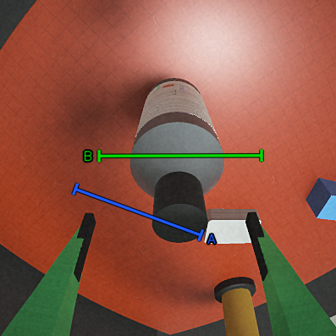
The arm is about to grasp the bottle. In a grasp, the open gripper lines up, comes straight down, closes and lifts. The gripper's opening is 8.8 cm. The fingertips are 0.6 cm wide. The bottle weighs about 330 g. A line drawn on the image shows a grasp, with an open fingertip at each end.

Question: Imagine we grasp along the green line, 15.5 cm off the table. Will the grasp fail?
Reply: Yes.
